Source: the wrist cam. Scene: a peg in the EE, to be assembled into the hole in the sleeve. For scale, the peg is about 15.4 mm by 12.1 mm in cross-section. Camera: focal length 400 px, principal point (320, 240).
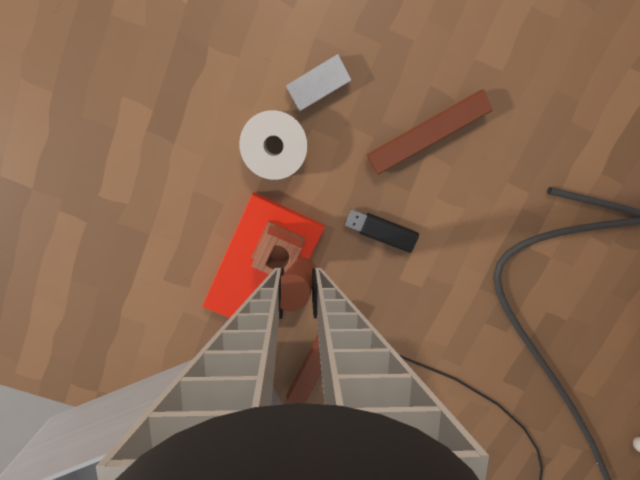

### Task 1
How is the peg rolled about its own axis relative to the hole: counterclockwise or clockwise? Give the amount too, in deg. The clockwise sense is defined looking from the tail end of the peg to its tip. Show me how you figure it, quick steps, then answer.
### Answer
Across its tip, its midline runs from (293, 269) to (313, 270)
Matched to the hole, that would run from (294, 265) to (312, 274)
So it's rolled about 25° counterclockwise
Answer: 25 deg counterclockwise

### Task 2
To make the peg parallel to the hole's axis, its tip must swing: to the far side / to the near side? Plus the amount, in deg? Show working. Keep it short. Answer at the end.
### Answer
If it were straight, the peg would be seen about 19° from end-on
It's seen about 7° from end-on
Its tail end leans 19 - 7 = 12° to the near side, so its tip points to the far side
Answer: 12 deg to the near side

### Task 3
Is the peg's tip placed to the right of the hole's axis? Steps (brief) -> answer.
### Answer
Tip at (303, 270), hole at (276, 258)
Gap along the axis ≈ 1.9 mm
Pushed straight in, it lands at (303, 269)
Its miss has a component of 27.4 px right
Scale that way ≈ 1.62 px/mm
Offset = 27.4 / 1.62 = 16.9 mm
Answer: Yes

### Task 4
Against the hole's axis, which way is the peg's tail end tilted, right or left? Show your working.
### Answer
Tip at (303, 270)
50 mm back along its center line: (297, 281)
If it were straight, that would be at (304, 303)
The difference has a component of 8.8 px left
At about 2.03 px/mm, that's 8.8 / 2.03 = 4.3 mm
Its tail end leans asin(4.3 / 50) = 5° that way, so its tip points right
Answer: Left

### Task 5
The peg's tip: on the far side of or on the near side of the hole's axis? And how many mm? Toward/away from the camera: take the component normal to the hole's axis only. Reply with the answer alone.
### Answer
6.0 mm to the far side
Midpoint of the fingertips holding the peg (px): (298, 282)
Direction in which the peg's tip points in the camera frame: [0.02, -0.04, 1.00]
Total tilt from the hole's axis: 13 deg
